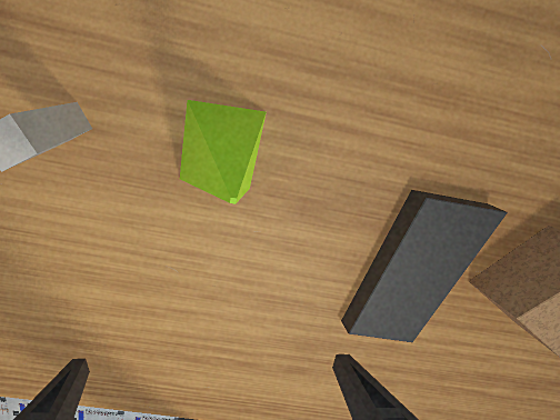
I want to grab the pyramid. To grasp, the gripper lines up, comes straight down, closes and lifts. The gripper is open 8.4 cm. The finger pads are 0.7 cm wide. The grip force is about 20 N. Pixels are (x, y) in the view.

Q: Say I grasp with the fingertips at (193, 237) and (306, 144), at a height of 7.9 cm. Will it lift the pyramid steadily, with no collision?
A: No
